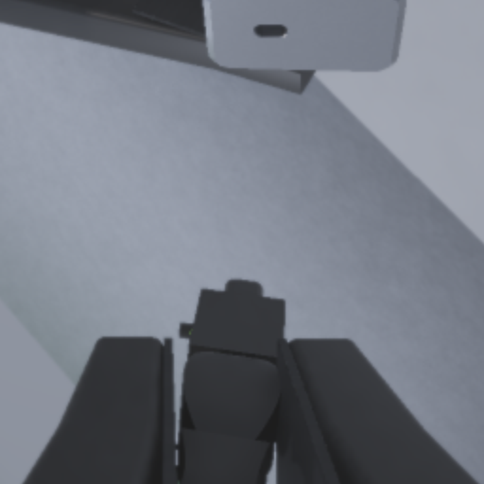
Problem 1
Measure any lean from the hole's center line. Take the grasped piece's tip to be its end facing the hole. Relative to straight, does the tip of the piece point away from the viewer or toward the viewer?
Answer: away

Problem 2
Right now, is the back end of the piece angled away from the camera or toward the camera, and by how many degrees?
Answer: Toward the camera, 36 degrees

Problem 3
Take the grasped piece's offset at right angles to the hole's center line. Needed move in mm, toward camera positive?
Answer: 3.2 mm

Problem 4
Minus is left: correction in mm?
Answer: 1.2 mm
